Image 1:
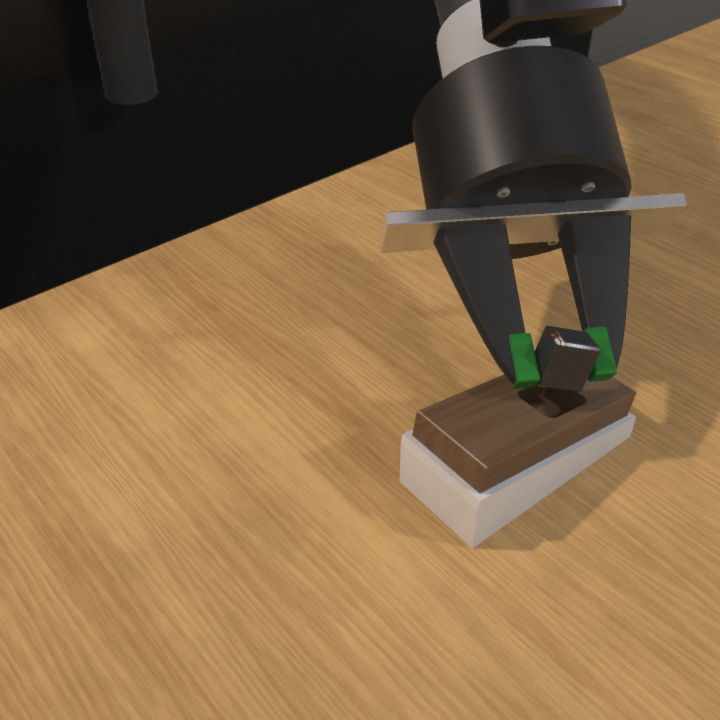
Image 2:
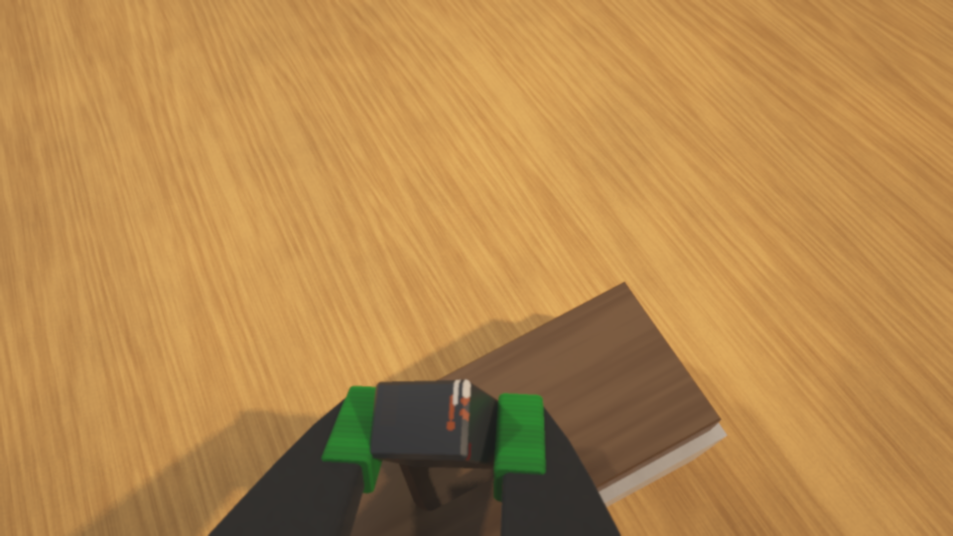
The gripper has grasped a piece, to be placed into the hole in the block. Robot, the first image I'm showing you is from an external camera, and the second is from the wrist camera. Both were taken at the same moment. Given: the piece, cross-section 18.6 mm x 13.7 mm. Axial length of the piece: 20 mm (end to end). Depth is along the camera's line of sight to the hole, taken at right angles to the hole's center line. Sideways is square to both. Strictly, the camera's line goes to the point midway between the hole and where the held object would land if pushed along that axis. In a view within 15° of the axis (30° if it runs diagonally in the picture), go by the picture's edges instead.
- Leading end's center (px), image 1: x=553, y=380
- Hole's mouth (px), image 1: x=552, y=397
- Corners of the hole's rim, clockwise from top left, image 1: x=513, y=393, x=553, y=375, x=590, y=401, x=550, y=420
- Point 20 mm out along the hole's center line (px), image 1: x=565, y=355
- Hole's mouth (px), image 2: x=452, y=448
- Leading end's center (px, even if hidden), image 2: x=456, y=433
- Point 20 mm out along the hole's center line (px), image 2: x=431, y=430
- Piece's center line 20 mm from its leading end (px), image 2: x=417, y=418
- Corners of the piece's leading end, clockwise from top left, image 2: x=421, y=404, x=496, y=403, x=494, y=464, x=416, y=462
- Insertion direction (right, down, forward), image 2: [0.16, 0.44, 0.88]
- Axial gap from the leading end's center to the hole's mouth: 9.3 mm
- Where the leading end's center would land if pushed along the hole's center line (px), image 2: x=464, y=441
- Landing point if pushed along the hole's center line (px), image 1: x=547, y=399

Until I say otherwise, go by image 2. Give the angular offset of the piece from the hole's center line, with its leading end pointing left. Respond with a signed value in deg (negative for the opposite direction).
-9

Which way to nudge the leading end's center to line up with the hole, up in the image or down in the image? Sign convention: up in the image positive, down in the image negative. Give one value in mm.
-1.4

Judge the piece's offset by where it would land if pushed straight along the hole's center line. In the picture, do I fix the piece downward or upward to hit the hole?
Fix it downward in the picture.

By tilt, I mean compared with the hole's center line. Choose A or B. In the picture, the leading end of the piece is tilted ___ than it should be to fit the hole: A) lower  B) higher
B

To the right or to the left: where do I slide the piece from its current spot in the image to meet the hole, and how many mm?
To the left, 2.6 mm

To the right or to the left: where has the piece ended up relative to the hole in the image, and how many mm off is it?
To the right, 2.6 mm

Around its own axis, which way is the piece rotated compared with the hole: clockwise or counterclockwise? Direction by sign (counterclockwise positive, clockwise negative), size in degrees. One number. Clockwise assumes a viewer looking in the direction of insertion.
-29

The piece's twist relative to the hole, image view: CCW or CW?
CW

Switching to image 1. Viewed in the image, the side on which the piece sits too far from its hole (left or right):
Left

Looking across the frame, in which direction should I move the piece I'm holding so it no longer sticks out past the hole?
To the right.
